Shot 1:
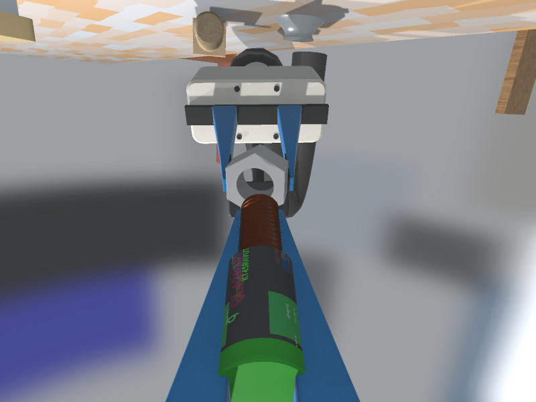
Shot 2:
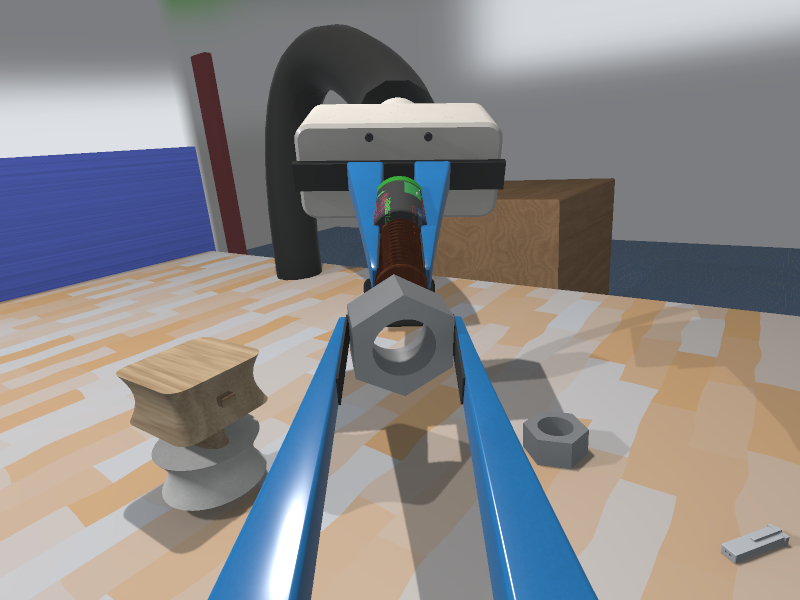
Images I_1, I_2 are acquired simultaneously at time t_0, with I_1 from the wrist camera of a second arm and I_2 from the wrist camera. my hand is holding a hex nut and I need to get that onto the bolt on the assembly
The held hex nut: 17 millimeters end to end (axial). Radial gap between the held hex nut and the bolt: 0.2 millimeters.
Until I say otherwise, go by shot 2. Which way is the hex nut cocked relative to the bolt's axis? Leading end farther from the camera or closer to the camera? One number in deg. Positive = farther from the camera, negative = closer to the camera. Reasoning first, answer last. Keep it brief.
Leading end at (394, 323)
10 mm back along its center line: (400, 337)
If it were straight, that would be at (394, 340)
The difference has a component of 2.8 px closer to the camera
At about 2.46 px/mm, that's 2.8 / 2.46 = 1.1 mm
Its back end leans asin(1.1 / 10) = 6° that way, so its leading end points farther from the camera
Answer: +6
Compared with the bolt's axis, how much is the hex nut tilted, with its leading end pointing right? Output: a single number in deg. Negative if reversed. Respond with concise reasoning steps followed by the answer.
Leading end at (394, 323)
10 mm back along its center line: (400, 337)
If it were straight, that would be at (394, 340)
The difference has a component of 5.6 px right
At about 3.05 px/mm, that's 5.6 / 3.05 = 1.8 mm
Its back end leans asin(1.8 / 10) = 10° that way, so its leading end points left
Answer: -10
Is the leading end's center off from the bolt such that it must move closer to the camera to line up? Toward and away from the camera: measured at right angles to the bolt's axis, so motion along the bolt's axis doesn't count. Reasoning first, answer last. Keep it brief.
Leading end at (394, 323), bolt at (401, 288)
Gap along the axis ≈ 14.3 mm
Pushed straight on, it lands at (394, 301)
Its miss has a component of 13.0 px farther from the camera
Scale that way ≈ 2.32 px/mm
Offset = 13.0 / 2.32 = 5.6 mm
Answer: Yes
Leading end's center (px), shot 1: (255, 186)
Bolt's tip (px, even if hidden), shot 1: (259, 209)
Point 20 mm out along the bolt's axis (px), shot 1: (259, 189)
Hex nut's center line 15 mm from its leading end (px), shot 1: (260, 175)
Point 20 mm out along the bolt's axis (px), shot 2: (401, 319)
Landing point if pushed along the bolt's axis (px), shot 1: (254, 200)
